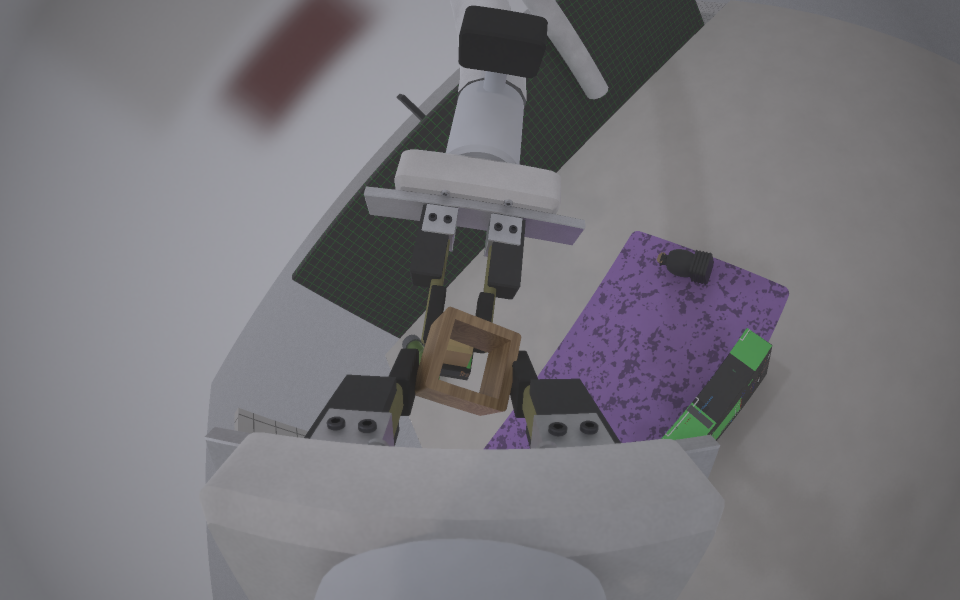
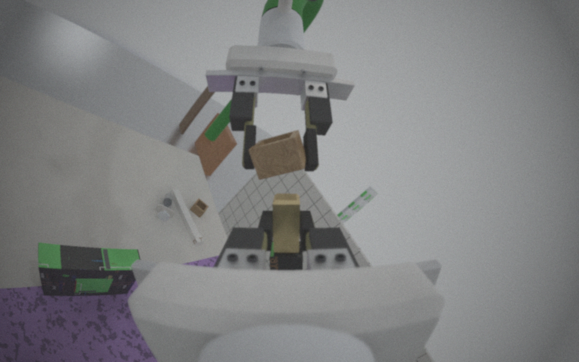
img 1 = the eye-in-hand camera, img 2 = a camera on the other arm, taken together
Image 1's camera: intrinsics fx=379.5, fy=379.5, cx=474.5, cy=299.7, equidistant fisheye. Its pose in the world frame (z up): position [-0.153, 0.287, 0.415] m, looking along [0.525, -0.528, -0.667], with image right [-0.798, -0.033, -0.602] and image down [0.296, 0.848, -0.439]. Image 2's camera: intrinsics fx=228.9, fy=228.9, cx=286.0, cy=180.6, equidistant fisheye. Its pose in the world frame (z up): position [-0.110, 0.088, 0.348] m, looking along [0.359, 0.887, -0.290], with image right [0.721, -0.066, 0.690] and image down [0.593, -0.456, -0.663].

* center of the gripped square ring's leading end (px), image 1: (457, 369)
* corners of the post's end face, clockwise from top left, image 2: (277, 193), (296, 193), (296, 200), (275, 200)

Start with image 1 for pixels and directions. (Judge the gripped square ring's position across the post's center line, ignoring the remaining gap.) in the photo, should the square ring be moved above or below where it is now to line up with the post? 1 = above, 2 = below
1

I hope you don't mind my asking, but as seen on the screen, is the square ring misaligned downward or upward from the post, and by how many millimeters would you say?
Downward, 19 mm
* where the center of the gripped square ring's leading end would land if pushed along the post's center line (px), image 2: (284, 187)
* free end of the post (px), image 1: (457, 332)
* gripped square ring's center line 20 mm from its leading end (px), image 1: (476, 359)
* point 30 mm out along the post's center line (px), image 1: (461, 311)

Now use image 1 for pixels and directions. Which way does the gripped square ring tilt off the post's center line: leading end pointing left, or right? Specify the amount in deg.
left, 17°

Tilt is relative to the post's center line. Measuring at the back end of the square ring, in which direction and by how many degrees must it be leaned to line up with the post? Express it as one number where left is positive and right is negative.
+17°
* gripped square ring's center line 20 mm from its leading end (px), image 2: (275, 139)
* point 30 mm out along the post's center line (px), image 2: (286, 148)
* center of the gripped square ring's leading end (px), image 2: (284, 167)

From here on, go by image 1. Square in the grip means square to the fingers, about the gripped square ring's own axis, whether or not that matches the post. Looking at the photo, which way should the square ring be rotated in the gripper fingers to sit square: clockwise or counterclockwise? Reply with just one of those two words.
counterclockwise

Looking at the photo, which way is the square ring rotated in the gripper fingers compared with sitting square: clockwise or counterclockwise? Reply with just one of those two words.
clockwise
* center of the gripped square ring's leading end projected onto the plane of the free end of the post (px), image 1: (455, 375)
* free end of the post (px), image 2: (286, 196)

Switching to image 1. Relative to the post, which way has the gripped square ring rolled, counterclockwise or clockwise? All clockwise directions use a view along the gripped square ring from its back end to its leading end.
clockwise

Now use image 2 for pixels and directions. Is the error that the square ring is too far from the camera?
Yes

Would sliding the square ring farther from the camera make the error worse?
Yes
